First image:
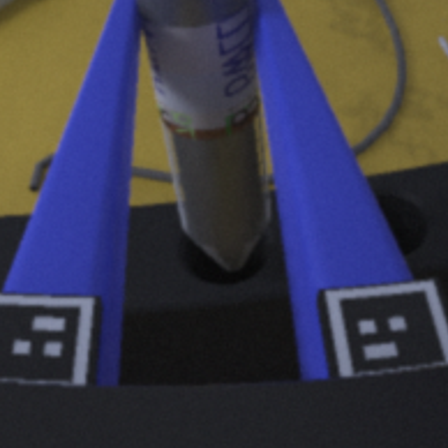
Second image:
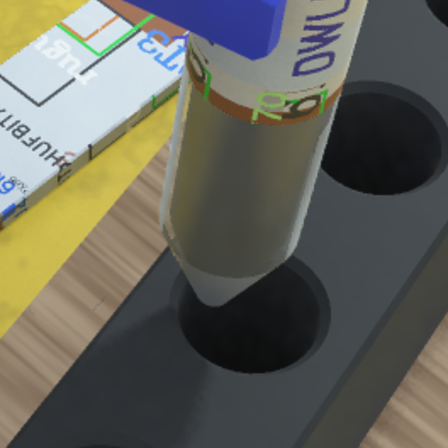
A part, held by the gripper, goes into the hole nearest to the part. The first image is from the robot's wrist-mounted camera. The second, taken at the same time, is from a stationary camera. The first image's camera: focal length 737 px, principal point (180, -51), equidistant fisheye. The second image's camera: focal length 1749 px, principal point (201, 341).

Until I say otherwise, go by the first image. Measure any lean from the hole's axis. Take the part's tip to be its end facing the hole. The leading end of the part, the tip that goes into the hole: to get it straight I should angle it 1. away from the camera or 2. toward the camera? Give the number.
1
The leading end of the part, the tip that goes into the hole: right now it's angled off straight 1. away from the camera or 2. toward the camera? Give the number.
2
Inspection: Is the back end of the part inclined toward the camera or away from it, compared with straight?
The back end is inclined 2° away from the camera.
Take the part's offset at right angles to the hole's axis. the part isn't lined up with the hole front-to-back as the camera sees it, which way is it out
forward, toward the camera
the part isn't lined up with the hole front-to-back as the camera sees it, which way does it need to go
back, away from the camera
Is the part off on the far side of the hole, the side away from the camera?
No
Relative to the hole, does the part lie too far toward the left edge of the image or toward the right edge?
It lies too far toward the right edge.
